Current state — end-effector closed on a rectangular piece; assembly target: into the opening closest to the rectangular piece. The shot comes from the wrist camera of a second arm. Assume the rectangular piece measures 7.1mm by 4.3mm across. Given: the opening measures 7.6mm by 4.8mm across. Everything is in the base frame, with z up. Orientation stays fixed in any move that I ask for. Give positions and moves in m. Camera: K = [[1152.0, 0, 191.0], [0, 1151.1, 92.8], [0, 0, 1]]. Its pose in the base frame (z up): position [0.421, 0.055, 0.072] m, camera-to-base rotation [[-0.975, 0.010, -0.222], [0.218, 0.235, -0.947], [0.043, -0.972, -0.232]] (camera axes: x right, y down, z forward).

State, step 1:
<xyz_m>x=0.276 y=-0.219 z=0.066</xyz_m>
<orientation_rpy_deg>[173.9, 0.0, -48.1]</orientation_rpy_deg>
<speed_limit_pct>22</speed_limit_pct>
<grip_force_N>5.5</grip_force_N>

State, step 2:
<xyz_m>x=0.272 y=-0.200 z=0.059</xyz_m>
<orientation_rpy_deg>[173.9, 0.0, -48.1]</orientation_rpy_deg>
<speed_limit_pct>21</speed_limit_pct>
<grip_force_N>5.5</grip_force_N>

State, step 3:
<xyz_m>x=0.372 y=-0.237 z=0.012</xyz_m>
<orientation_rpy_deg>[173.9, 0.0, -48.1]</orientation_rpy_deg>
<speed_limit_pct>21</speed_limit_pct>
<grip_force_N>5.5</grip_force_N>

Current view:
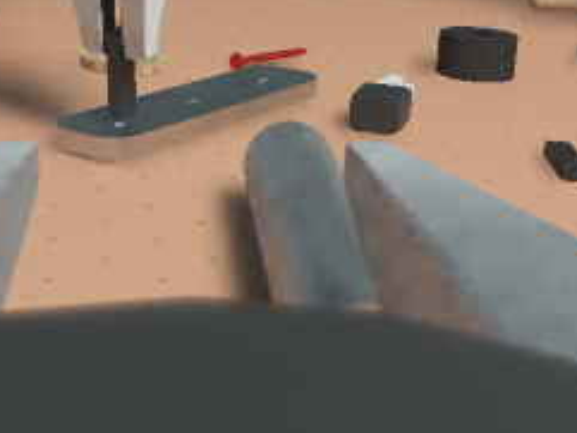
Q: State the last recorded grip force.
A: 5.5 N
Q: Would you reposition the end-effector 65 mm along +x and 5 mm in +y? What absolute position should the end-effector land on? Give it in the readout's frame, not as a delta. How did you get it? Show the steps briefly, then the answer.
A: Now at x=0.372 y=-0.237 z=0.012
Move by x=0.065 y=0.005 z=0.000
x: 0.372 + 0.065 = 0.437
y: -0.237 + 0.005 = -0.232
z: 0.012 + 0.000 = 0.012
Answer: x=0.437 y=-0.232 z=0.012
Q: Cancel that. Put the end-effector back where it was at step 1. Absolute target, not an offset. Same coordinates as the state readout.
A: x=0.276 y=-0.219 z=0.066
